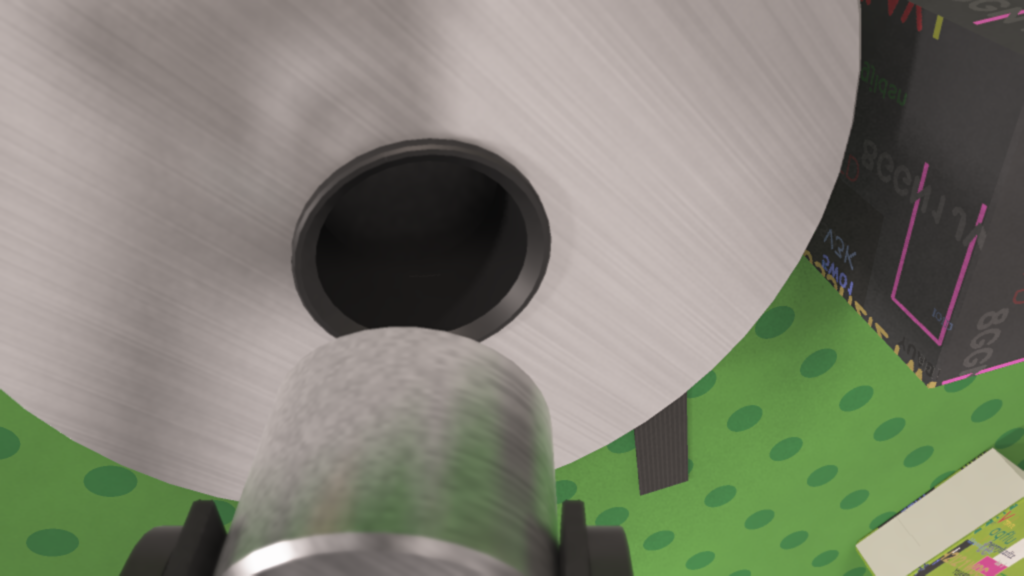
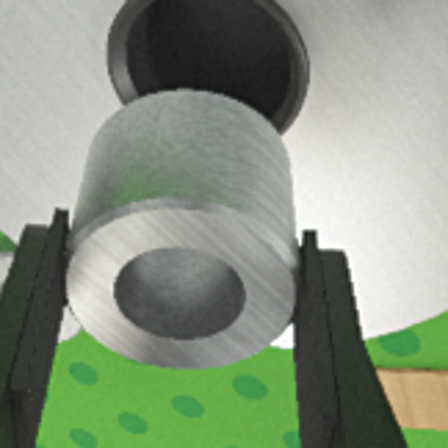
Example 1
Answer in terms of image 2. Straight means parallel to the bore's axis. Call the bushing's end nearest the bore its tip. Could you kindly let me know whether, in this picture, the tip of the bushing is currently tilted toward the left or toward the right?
The tip is tilted toward the left.

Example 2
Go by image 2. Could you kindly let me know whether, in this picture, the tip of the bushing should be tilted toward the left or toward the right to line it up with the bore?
The tip should be tilted toward the right.

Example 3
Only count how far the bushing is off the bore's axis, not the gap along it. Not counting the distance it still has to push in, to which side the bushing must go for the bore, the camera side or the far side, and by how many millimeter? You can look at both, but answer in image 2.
To the far side, 2.2 mm.

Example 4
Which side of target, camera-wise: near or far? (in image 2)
Near.

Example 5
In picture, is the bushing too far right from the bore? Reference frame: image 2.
Yes

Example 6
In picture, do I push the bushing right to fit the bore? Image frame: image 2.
No

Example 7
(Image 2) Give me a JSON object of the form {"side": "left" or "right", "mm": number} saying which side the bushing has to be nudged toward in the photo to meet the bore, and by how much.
{"side": "left", "mm": 5.4}
